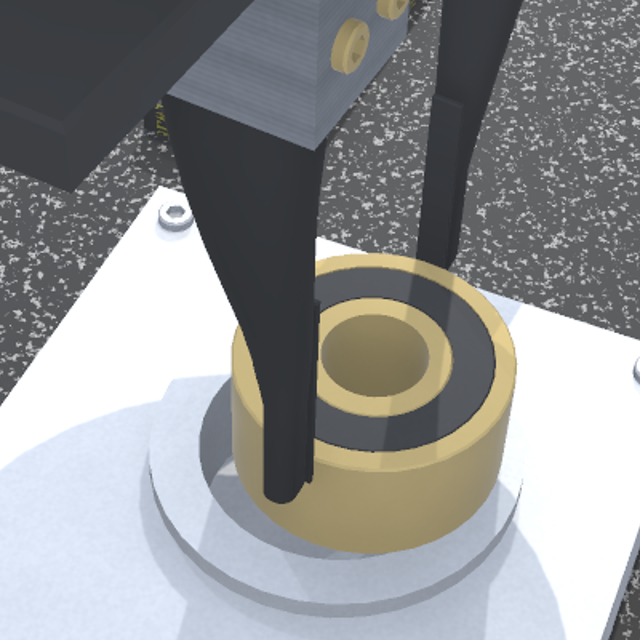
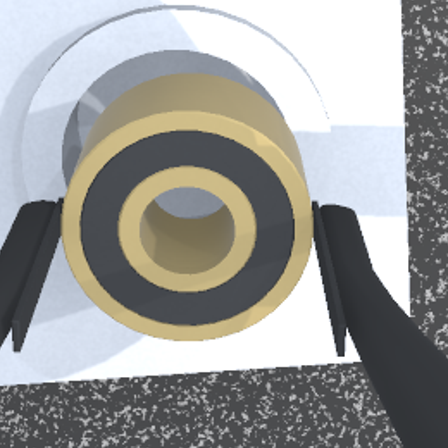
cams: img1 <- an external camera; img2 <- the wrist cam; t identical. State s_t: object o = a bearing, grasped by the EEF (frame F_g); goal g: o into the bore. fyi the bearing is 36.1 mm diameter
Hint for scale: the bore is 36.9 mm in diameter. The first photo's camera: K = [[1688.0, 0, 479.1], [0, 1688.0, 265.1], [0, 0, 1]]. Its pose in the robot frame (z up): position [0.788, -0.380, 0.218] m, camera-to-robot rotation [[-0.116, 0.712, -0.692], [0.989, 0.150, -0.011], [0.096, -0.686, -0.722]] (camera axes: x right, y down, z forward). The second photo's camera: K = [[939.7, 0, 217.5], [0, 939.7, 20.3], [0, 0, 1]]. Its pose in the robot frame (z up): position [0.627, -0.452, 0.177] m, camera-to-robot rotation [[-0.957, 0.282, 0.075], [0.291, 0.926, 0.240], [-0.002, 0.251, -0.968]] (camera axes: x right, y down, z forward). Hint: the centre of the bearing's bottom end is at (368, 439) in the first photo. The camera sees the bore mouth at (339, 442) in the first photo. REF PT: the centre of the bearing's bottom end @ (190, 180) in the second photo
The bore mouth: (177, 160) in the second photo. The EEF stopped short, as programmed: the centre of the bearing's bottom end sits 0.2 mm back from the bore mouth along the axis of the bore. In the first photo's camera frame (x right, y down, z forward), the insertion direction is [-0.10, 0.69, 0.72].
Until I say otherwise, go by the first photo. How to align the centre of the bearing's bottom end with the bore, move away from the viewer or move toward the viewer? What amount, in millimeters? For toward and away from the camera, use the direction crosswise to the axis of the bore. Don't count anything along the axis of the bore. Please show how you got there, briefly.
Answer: The first photo: leading end at (368, 439), bore at (339, 442)
The second photo: leading end at (190, 180), bore at (177, 160)
Let g be the gap along the axis, d the offset away from the first photo's camera, and s the offset to the right in the first photo
s ≈ 3.8 mm
In the first photo it looks 0.6 mm out along the axis: 0.61 g + 0.79 d - 0.01 s = 0.6
In the second photo it looks 2.8 mm out along the axis: 0.39 g - 0.46 d + 0.8 s = 2.8
Solving: g = 0.2 mm, d = 0.7 mm
Answer: 0.7 mm toward
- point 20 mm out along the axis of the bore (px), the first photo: (345, 344)
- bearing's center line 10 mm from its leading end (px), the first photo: (372, 392)
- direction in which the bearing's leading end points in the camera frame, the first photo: [-0.10, 0.69, 0.72]
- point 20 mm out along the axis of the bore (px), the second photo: (171, 217)
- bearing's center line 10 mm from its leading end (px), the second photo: (188, 207)
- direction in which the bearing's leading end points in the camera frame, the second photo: [0.00, -0.25, 0.97]
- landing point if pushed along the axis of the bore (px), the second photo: (190, 179)
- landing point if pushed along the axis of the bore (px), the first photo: (368, 440)

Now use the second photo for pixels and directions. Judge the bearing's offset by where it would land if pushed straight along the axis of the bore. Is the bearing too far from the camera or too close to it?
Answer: Too far from the camera, by 3.0 mm.

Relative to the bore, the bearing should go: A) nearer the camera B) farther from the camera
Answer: A
